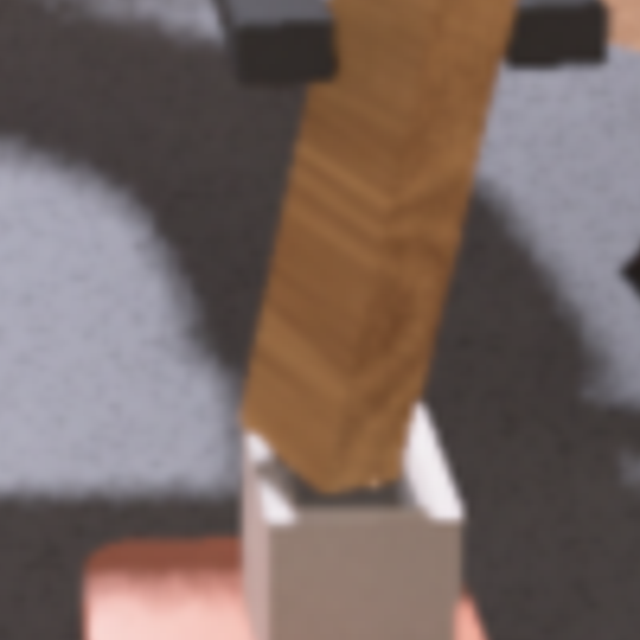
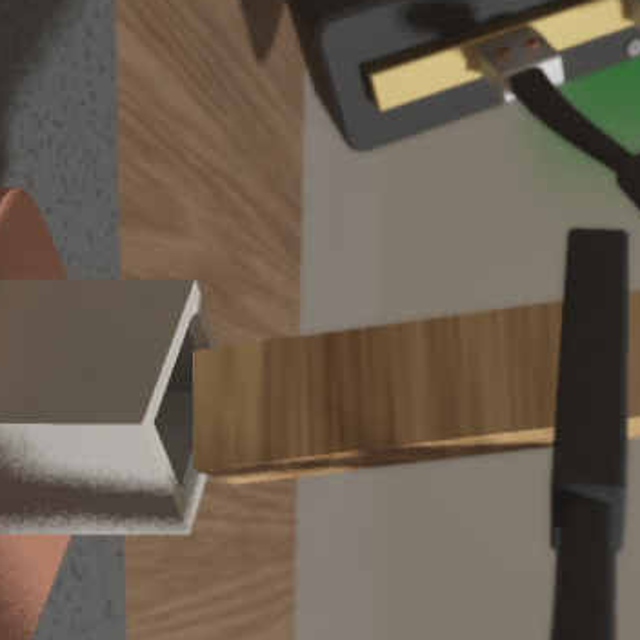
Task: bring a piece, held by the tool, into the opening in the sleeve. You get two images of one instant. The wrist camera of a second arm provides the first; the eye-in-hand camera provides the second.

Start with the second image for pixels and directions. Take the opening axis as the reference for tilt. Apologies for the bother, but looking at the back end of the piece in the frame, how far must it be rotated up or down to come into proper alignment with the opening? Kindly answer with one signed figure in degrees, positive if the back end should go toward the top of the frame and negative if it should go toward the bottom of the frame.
-7°

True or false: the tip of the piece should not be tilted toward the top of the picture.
False

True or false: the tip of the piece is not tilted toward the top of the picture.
True

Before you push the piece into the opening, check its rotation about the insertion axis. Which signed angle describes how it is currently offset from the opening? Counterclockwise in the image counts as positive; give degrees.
+30°

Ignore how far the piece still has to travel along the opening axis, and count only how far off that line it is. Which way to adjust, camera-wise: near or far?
Near.

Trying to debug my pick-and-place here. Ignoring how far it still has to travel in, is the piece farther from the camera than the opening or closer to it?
Farther

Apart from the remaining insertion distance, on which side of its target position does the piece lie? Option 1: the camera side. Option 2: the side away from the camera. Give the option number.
2

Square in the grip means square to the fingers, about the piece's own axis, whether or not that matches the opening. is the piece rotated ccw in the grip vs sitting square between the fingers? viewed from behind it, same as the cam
yes

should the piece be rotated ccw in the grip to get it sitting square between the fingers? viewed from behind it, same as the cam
no

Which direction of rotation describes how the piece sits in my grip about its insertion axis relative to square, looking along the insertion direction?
Counterclockwise

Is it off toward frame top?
No

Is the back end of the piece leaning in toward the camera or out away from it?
toward

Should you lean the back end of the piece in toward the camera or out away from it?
away

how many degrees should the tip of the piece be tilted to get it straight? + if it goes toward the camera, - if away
+8°
